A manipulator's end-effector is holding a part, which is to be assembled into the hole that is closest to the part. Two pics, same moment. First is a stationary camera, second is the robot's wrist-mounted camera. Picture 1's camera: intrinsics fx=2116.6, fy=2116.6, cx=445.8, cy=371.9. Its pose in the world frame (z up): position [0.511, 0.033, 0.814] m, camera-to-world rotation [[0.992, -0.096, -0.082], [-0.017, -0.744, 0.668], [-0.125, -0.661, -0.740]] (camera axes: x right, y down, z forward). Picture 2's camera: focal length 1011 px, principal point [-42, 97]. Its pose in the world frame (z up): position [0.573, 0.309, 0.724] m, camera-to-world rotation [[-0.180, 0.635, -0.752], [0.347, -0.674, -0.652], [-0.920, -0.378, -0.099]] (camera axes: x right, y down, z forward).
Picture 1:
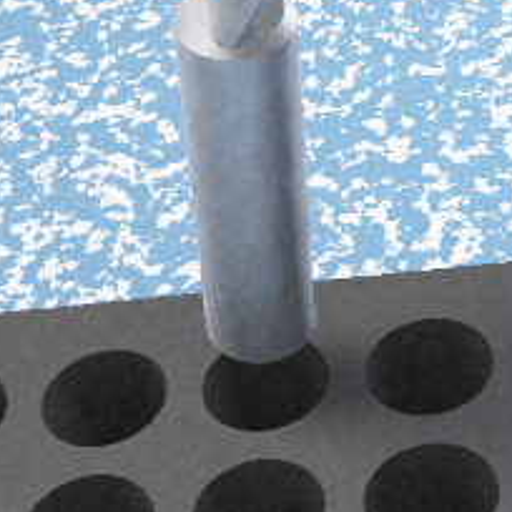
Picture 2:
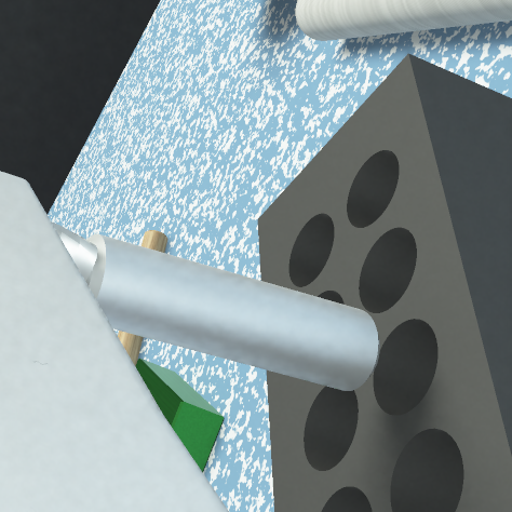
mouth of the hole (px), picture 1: [265, 381]
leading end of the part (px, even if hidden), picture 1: [261, 329]
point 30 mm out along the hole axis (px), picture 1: [214, 201]
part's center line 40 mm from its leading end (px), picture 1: [239, 65]
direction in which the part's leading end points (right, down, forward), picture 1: [-0.01, 0.67, 0.75]
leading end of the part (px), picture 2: [358, 351]
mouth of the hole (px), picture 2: [404, 366]
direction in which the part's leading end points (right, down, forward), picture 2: [0.94, 0.29, 0.20]
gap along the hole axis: 9 mm
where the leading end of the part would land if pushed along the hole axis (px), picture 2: [407, 371]
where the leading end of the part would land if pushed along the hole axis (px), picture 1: [274, 378]
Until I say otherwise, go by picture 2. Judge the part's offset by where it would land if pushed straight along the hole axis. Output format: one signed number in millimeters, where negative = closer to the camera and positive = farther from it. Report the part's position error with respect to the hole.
-1
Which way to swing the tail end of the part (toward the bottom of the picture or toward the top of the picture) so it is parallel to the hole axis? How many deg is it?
up, 6 deg
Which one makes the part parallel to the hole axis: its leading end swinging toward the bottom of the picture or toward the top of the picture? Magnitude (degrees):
down, 6 deg
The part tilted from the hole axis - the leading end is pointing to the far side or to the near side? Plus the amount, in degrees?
far side, 5 deg
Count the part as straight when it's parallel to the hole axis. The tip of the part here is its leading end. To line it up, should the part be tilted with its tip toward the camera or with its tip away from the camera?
Tilt it 5° with its tip toward the camera.
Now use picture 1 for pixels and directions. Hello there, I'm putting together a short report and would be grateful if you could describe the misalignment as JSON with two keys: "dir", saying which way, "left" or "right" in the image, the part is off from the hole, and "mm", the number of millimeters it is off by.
{"dir": "right", "mm": 1}
